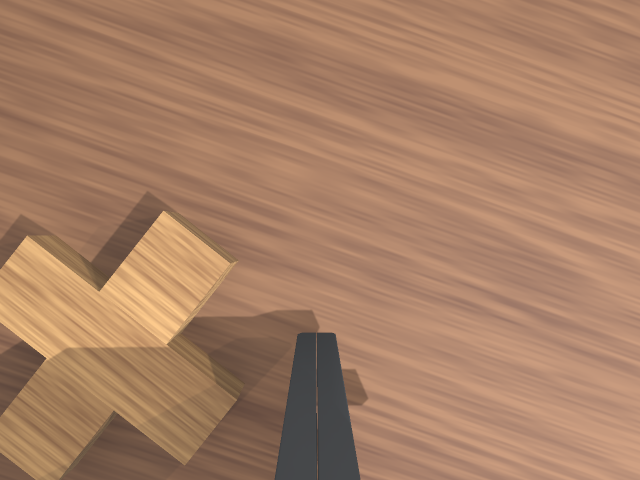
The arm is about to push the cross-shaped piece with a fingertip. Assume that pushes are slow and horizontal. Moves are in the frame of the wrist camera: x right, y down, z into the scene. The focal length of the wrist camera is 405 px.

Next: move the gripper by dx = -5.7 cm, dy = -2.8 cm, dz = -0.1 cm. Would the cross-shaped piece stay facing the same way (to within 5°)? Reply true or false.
false

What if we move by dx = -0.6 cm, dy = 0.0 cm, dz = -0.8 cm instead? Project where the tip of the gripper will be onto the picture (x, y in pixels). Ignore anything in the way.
(294, 342)
